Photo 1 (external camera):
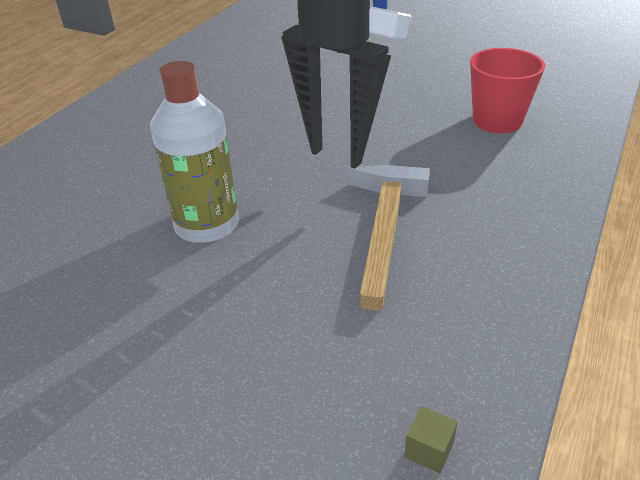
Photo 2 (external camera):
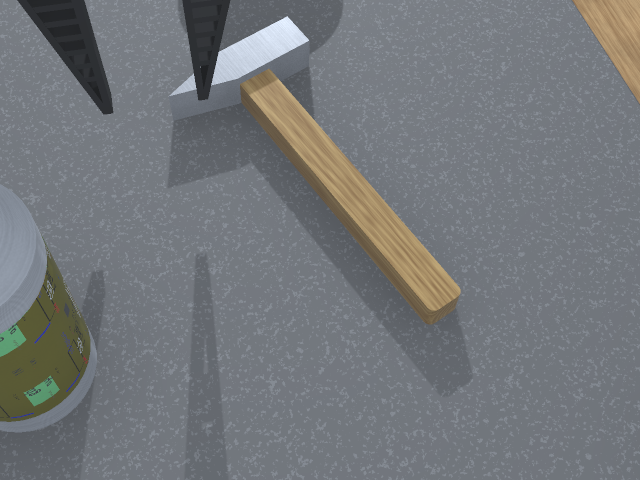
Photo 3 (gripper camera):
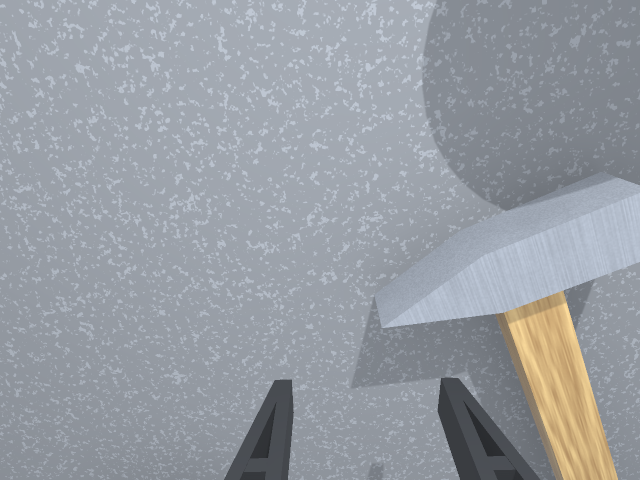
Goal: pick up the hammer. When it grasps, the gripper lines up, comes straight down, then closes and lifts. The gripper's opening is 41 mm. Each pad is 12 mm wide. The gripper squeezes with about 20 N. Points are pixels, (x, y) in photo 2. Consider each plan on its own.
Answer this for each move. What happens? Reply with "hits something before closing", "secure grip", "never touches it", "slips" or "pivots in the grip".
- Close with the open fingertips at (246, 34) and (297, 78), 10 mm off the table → secure grip
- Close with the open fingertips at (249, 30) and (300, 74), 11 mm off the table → secure grip
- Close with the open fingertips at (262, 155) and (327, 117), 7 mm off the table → secure grip
